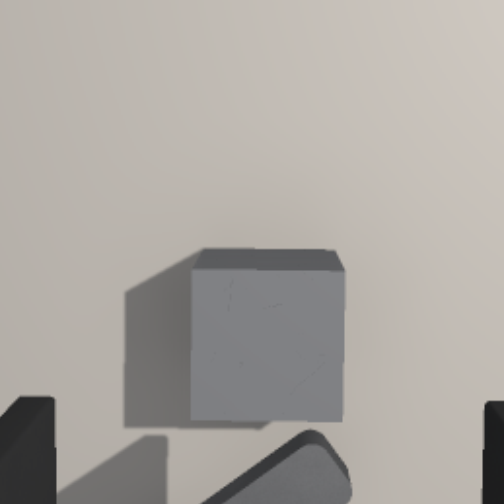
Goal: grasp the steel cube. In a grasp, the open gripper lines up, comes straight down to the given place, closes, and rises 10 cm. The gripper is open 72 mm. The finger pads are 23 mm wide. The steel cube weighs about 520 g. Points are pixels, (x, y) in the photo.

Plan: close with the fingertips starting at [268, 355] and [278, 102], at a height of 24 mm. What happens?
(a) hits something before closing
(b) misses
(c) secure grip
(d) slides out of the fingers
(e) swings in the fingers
a
